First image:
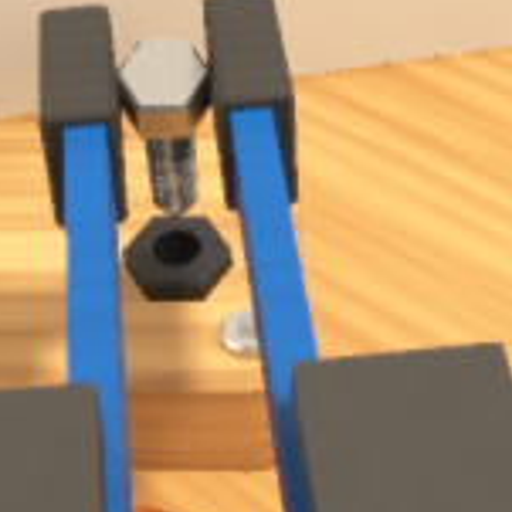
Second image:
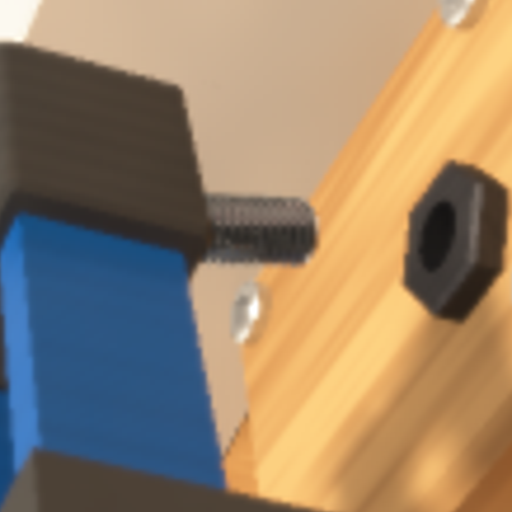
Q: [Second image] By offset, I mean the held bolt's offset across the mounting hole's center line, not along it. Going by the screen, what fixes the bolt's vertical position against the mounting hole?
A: Bring it higher
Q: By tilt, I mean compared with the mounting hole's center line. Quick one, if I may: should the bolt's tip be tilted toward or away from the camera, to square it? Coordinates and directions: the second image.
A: Toward
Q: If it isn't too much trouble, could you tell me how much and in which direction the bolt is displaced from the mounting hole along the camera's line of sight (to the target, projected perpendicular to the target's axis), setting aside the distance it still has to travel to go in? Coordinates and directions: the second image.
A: 3.9 mm toward the camera
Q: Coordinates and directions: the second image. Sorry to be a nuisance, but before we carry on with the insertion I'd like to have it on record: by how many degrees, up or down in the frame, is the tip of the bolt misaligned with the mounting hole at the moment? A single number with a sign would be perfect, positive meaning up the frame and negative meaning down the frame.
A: +10°
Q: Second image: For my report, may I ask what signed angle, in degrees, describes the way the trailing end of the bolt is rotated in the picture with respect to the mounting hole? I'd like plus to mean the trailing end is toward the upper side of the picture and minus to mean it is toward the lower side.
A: -10°
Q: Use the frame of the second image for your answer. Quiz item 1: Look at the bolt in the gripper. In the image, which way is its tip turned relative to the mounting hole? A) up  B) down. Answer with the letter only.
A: A
